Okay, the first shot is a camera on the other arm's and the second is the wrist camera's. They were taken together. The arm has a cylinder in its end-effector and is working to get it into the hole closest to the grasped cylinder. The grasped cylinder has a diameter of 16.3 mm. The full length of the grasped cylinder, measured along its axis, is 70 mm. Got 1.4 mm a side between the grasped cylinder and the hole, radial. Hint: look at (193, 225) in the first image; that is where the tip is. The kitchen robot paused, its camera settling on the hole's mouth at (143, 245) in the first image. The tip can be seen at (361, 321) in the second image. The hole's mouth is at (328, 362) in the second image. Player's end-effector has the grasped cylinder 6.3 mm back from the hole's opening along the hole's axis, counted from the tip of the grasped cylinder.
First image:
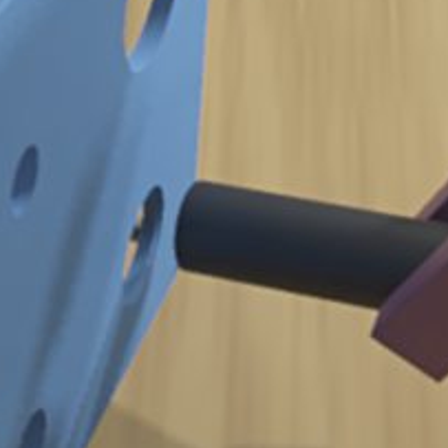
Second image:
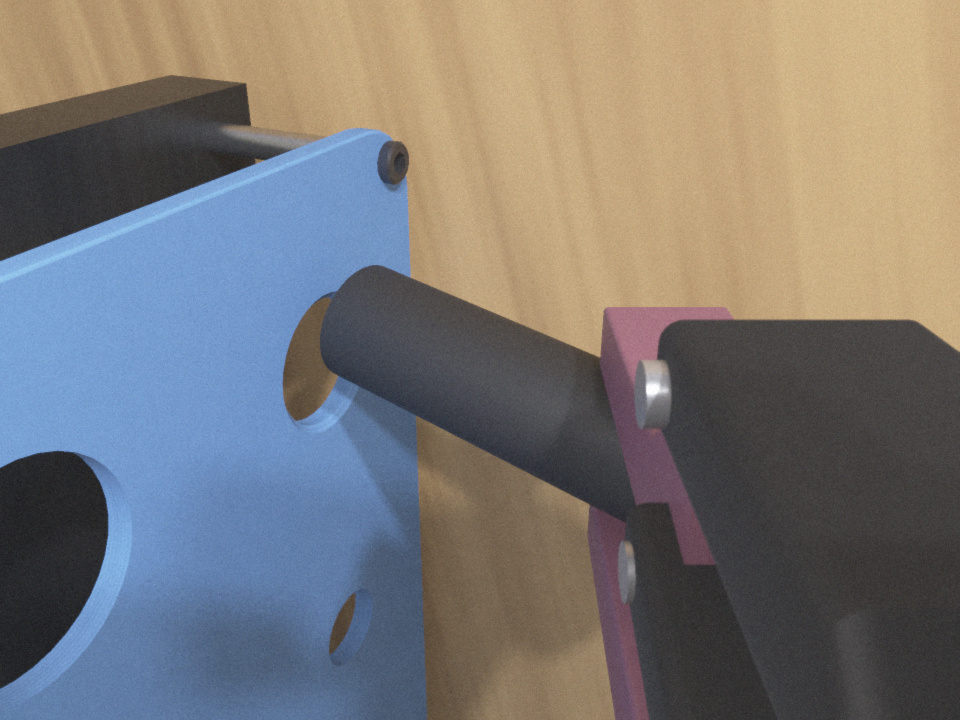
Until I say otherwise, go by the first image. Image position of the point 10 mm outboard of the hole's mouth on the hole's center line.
(199, 259)
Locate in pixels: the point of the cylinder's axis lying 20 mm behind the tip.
(300, 246)
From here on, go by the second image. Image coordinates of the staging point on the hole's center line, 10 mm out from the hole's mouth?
(387, 377)
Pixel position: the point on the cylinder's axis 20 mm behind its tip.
(478, 375)
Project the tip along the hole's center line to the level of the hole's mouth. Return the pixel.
(323, 312)
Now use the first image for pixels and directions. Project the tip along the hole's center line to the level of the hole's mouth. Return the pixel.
(159, 217)
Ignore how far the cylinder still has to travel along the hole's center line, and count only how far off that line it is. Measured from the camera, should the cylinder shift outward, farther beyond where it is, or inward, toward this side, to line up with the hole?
Inward
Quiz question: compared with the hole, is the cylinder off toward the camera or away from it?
Away from it
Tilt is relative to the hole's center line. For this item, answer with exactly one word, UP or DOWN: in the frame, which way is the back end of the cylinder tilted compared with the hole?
UP
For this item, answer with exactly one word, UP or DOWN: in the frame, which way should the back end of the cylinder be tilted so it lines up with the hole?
DOWN
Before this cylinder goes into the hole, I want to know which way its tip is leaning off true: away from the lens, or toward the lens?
Away from the lens
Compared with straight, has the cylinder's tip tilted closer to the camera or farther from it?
Farther from the camera.
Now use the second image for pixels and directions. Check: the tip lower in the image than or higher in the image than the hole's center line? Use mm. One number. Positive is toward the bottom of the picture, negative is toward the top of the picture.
-6.9
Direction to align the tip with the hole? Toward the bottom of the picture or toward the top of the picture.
Down
